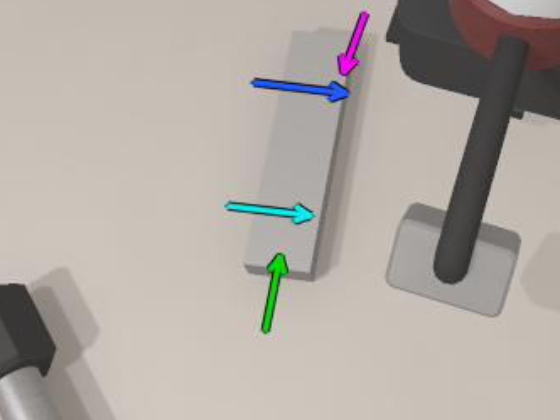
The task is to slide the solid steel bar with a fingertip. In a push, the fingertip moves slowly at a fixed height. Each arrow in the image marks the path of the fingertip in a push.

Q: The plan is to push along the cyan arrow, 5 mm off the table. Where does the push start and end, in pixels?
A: From (229, 206) to (309, 215)

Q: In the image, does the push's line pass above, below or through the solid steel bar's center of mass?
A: Below it

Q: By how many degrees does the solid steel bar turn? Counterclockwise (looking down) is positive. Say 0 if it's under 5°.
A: 28
